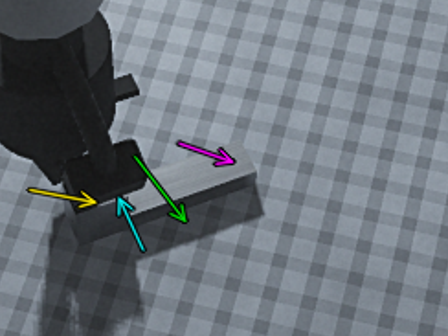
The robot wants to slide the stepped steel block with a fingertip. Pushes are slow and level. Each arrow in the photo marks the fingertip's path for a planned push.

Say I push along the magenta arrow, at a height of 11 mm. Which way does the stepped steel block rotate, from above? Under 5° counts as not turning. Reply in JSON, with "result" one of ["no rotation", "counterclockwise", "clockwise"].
{"result": "clockwise"}
